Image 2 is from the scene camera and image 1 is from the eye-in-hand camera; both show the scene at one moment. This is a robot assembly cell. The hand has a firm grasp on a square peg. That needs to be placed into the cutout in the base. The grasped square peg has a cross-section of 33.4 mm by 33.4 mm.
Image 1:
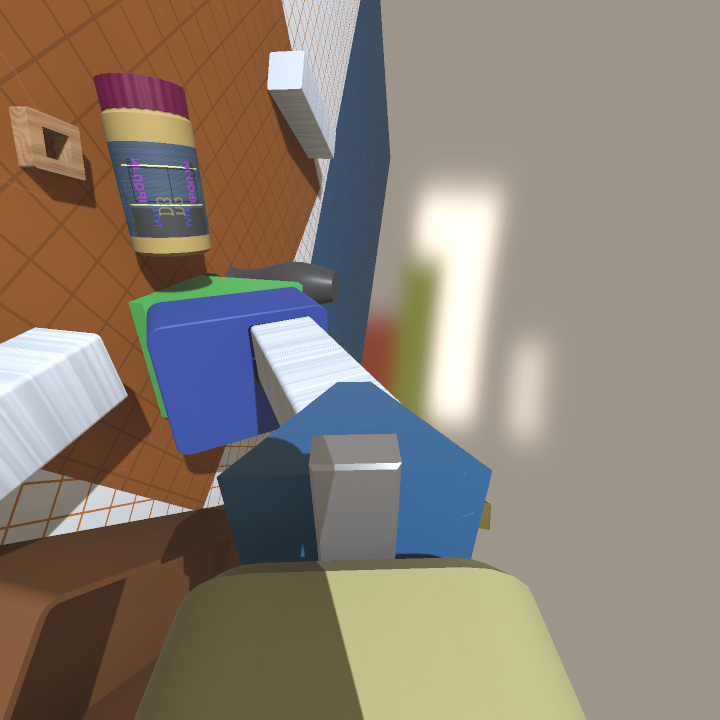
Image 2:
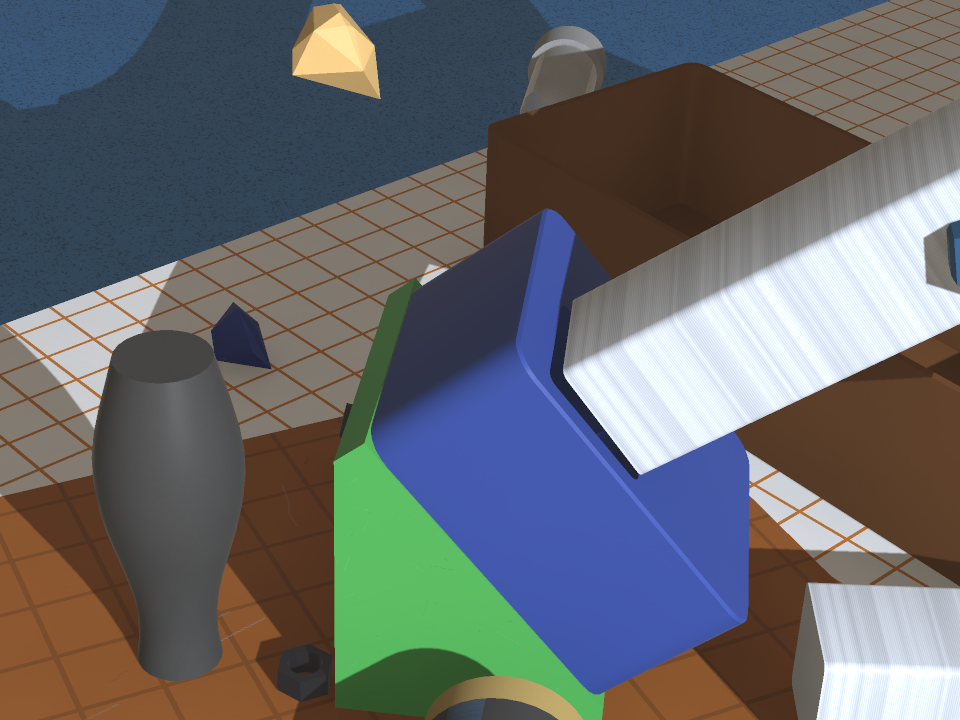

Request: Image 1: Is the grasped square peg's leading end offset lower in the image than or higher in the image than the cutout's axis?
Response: higher

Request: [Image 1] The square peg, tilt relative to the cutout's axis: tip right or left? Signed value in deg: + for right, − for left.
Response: 3

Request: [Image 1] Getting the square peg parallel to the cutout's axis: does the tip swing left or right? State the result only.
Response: left

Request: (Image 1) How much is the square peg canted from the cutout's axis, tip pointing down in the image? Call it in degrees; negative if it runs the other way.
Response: 1

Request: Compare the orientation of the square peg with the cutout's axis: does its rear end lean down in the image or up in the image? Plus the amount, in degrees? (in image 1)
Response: up, 1°

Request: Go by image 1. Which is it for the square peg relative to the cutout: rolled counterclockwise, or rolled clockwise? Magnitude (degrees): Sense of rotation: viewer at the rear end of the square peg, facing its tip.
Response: counterclockwise, 2°
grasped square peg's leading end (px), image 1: (285, 349)
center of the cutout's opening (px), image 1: (282, 349)
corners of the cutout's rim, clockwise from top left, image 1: (247, 326), (309, 316), (312, 369), (255, 383)
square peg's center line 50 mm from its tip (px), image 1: (314, 391)
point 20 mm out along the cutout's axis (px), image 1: (294, 364)
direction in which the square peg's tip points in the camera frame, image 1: [-0.43, -0.40, 0.81]
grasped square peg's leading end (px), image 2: (607, 385)
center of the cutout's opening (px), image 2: (599, 391)
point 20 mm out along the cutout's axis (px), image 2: (669, 350)
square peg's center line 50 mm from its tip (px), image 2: (795, 292)
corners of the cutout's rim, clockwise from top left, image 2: (561, 301), (645, 403), (637, 484), (548, 377)
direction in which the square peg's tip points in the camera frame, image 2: [-0.81, 0.42, 0.40]
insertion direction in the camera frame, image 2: [-0.79, 0.47, 0.40]
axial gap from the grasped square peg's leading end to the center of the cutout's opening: 3.1 mm
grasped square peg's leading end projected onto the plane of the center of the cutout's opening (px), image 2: (596, 391)
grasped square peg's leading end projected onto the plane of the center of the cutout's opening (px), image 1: (283, 347)
